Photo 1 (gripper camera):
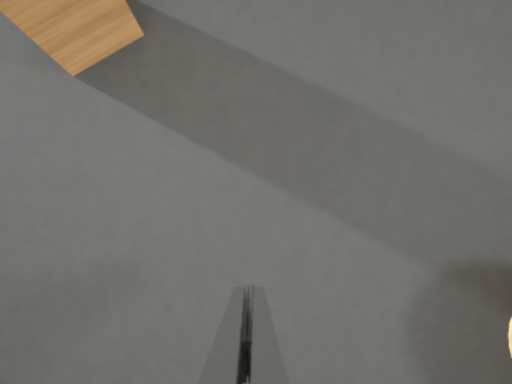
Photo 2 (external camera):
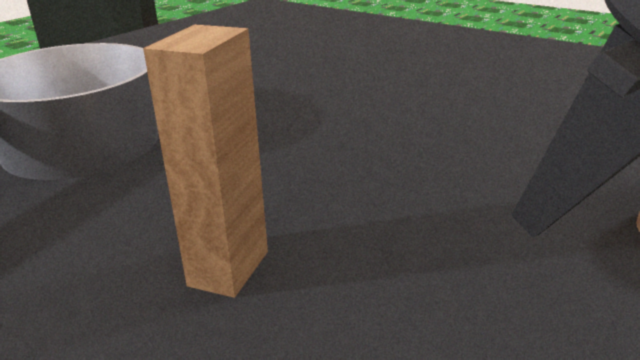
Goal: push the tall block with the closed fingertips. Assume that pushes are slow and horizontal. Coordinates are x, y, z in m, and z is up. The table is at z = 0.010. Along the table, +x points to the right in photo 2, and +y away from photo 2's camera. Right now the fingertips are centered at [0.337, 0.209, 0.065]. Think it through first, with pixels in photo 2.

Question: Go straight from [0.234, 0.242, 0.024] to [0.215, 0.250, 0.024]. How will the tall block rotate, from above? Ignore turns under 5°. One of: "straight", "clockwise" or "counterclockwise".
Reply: Center of mass: [215, 166]
Path: [278, 260] to [240, 249]
The line of the push goes through the center of mass.
That leaves almost no lever to turn it.
Answer: straight
